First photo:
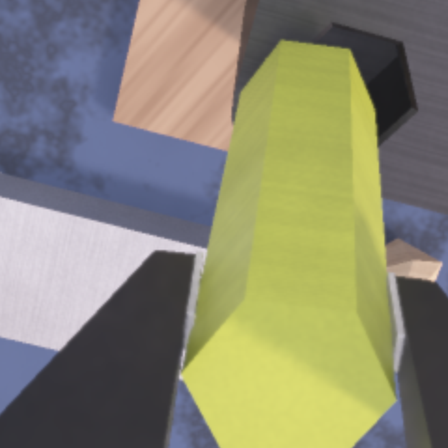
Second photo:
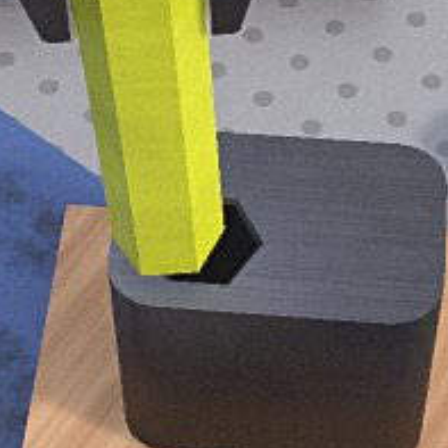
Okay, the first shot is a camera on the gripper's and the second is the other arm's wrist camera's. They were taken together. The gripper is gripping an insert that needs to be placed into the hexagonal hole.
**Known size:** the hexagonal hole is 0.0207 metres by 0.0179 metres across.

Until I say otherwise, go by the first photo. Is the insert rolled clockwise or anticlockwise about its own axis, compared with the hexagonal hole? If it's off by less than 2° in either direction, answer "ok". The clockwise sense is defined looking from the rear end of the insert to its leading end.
anticlockwise

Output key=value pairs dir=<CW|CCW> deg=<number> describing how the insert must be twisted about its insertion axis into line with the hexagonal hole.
dir=CW deg=8.5

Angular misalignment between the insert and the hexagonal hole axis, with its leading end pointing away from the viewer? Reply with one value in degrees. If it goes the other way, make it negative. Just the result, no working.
-0.7

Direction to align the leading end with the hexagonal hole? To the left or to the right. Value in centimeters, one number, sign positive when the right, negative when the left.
+0.63
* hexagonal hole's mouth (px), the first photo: x=348, y=92
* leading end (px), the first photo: x=307, y=101
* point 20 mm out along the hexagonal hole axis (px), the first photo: x=354, y=137
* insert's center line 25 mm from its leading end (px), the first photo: x=303, y=164
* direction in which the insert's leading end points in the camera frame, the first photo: [0.02, -0.46, 0.89]
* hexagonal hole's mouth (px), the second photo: x=202, y=239
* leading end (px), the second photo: x=168, y=233
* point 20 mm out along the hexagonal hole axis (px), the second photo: x=199, y=173
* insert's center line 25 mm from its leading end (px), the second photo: x=157, y=151
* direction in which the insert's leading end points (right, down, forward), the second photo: [0.06, 0.56, 0.83]
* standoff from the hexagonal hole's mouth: 0.37 cm
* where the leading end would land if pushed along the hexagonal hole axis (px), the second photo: x=168, y=245
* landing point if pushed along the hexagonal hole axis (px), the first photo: x=307, y=93

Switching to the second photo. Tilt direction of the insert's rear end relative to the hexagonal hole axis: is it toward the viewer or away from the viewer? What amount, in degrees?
1.1° toward
